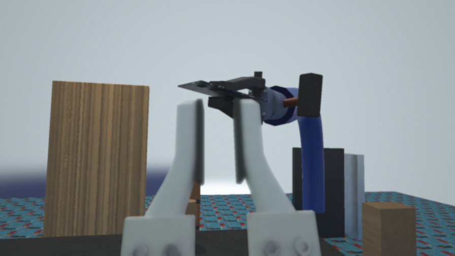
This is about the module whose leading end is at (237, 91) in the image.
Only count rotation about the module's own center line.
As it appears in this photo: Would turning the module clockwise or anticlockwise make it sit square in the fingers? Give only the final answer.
Anticlockwise
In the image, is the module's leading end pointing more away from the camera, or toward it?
Toward
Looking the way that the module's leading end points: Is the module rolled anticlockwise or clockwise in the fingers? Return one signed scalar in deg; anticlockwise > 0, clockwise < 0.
+9
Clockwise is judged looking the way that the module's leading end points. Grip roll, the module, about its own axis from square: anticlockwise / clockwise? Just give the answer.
Anticlockwise
